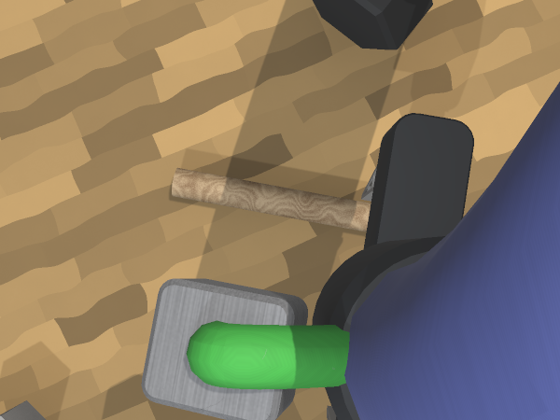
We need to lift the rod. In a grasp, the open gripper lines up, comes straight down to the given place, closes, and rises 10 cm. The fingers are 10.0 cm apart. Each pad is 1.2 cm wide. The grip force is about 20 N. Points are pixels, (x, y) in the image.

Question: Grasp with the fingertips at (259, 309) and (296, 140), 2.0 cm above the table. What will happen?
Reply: The fingers miss it, and close on air.
